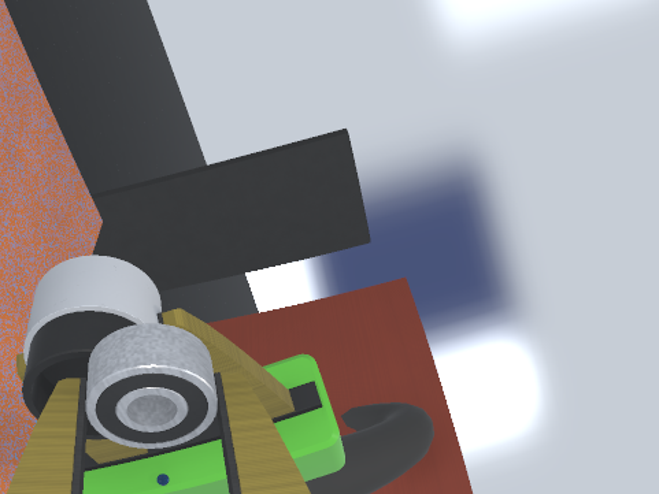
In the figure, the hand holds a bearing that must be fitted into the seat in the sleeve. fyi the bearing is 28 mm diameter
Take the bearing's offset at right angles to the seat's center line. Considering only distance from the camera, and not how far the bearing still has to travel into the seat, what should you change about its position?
Move it farther from the camera

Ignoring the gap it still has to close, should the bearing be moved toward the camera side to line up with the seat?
No

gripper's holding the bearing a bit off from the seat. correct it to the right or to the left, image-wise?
to the left
